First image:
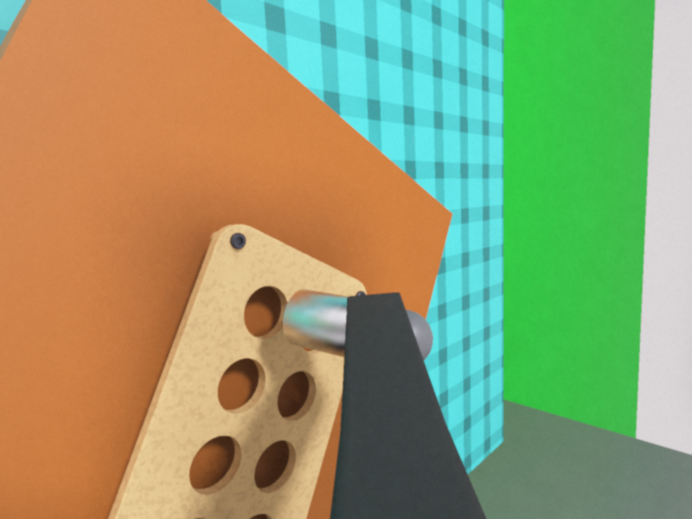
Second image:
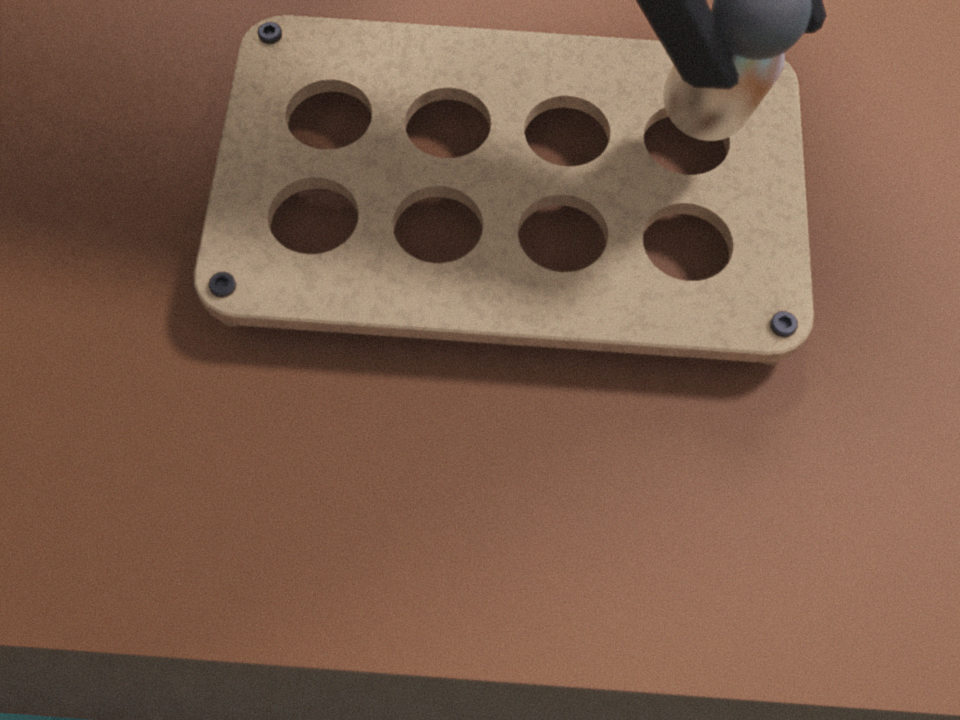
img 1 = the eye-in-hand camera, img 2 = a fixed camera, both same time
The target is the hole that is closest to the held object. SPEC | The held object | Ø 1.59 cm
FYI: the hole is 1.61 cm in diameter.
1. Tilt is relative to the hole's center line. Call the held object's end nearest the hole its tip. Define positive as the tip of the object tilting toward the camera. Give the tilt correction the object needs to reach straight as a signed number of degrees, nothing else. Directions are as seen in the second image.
14

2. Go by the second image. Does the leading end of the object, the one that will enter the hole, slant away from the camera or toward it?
away

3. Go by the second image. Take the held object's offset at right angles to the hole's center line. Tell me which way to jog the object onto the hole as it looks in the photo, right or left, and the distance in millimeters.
Left, 1.4 millimeters

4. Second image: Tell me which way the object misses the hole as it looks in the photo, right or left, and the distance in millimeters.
Right, 1.4 millimeters

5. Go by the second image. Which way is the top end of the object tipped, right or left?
It's tipped right.

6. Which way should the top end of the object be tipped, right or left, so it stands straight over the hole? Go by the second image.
It should be tipped left.

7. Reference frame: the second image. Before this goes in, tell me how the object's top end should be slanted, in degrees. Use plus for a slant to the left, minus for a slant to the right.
+6°

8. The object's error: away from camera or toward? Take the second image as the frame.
Toward the camera.

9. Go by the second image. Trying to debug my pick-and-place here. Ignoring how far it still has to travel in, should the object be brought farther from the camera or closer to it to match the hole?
Farther
